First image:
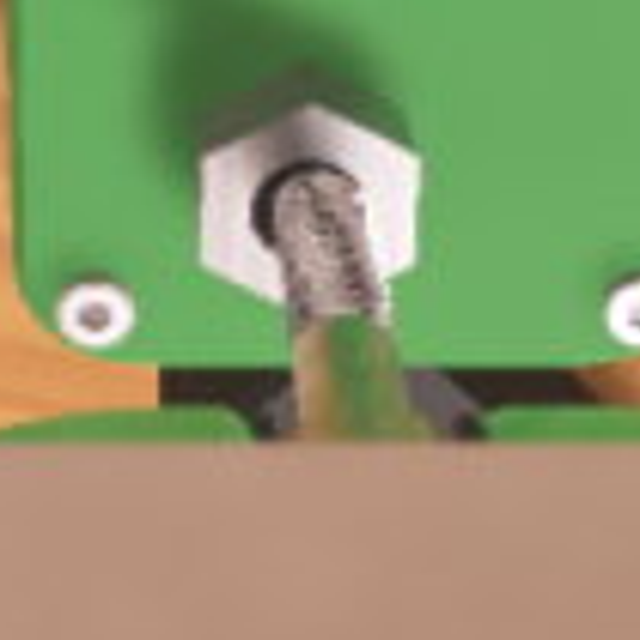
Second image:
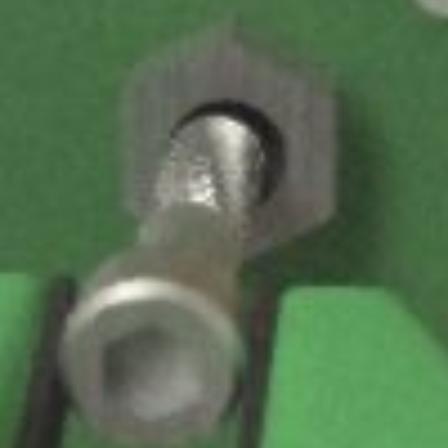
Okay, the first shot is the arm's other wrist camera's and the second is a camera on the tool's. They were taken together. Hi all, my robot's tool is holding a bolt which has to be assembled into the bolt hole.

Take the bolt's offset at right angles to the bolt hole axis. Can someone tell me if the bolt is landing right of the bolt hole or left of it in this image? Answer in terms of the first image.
It's landing right of it.
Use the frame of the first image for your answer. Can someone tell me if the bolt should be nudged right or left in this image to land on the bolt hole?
It should be nudged left.
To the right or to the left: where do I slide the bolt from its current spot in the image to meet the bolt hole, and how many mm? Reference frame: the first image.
To the left, 0.7 mm
